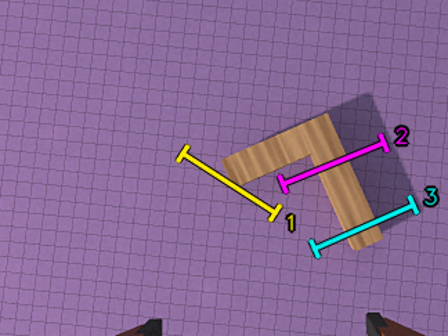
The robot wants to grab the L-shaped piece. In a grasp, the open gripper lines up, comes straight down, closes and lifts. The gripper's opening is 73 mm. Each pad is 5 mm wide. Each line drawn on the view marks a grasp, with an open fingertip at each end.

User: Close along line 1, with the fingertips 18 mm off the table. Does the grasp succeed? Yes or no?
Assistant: No
